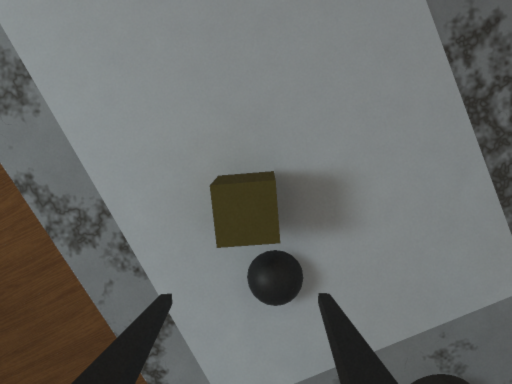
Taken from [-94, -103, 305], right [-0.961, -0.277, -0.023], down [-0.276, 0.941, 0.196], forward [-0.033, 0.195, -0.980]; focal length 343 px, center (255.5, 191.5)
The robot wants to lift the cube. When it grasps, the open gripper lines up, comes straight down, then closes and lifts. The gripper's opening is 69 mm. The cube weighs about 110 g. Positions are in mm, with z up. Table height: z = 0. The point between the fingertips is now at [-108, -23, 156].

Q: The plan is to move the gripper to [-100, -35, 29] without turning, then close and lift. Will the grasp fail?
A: No

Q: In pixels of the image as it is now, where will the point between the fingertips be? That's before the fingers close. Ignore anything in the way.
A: [248, 206]

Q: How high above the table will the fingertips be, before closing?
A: 29 mm

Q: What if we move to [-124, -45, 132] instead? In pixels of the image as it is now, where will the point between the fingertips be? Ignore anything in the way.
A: [287, 247]

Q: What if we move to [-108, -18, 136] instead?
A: [244, 287]
